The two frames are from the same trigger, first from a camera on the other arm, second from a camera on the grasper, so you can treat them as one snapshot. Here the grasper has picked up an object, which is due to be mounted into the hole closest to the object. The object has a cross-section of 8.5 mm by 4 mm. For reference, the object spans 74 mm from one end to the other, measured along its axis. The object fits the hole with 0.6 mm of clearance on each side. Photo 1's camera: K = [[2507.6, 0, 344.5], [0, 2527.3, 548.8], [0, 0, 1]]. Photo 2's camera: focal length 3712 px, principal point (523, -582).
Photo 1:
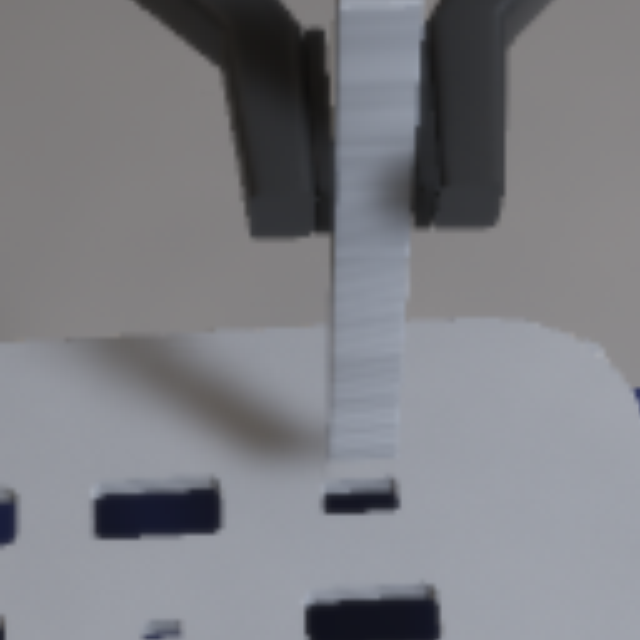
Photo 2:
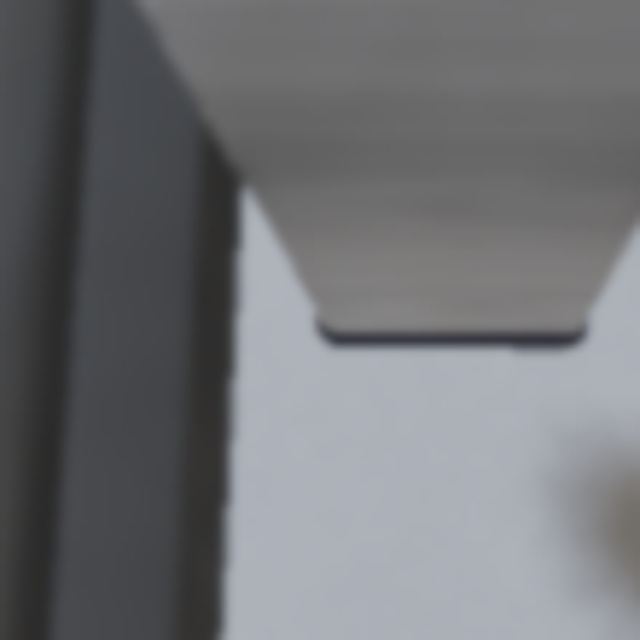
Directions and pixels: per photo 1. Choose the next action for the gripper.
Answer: It's lined up and straight, so push it straight in.

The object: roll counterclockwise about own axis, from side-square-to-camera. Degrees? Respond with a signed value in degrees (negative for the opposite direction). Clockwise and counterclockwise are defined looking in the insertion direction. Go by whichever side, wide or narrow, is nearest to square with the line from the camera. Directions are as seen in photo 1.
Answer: 7
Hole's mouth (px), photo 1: (360, 495)
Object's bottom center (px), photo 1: (361, 448)
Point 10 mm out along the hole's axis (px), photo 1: (361, 447)
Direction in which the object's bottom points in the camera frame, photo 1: [-0.02, 0.56, 0.83]
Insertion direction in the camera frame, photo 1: [-0.02, 0.57, 0.82]
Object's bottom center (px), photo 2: (453, 267)
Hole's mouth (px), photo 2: (453, 272)
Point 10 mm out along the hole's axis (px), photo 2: (454, 249)
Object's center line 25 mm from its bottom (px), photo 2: (454, 194)
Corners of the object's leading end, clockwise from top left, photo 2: (323, 201), (585, 204), (585, 332), (320, 330)
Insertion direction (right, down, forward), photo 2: [-0.02, 0.29, 0.96]
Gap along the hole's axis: 9.2 mm
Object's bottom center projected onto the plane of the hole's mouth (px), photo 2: (453, 286)
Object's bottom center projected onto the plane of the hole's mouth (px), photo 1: (359, 492)
